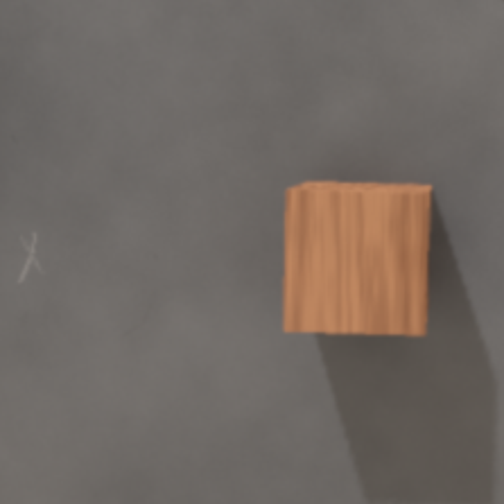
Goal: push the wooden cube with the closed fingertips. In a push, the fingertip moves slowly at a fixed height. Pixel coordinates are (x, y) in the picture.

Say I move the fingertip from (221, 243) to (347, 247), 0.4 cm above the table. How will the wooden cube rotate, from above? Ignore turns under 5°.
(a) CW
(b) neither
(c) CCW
b
